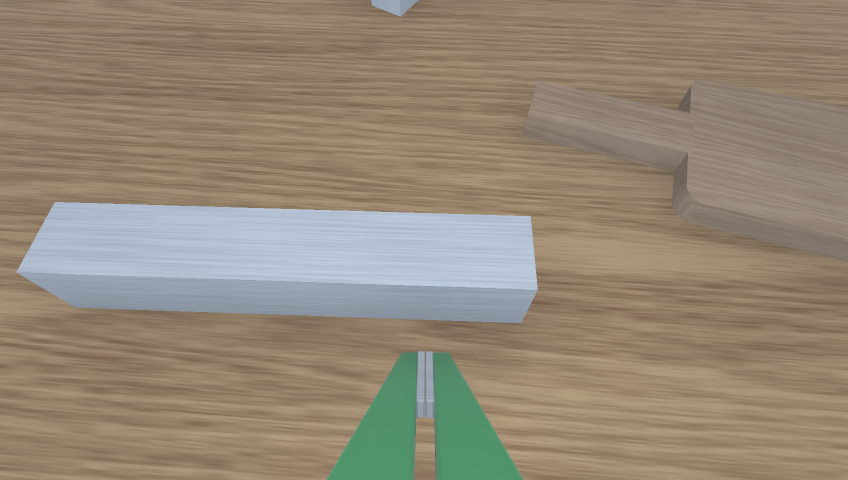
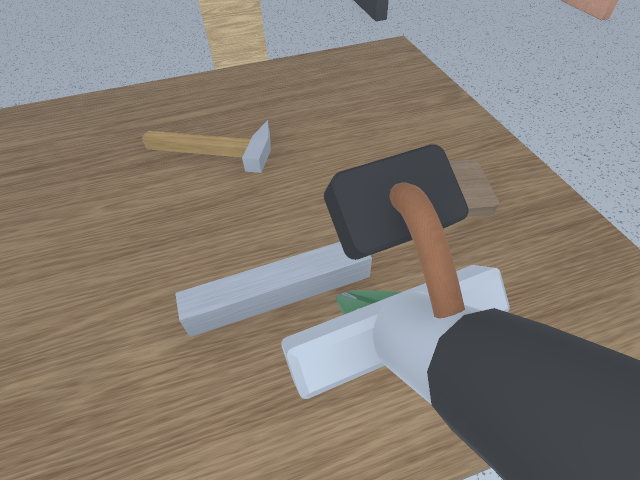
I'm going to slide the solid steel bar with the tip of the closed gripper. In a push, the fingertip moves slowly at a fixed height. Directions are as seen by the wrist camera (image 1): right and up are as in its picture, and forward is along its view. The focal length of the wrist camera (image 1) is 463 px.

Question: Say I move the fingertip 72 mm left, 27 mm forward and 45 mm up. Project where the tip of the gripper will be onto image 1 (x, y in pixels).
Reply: (244, 227)

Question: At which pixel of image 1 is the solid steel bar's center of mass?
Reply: (293, 263)

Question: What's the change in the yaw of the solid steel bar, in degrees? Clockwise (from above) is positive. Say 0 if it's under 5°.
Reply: 0

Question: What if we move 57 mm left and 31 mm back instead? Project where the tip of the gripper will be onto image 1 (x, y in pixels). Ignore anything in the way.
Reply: (215, 387)

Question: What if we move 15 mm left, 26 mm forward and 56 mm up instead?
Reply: (388, 199)

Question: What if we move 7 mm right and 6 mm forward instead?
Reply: (446, 354)
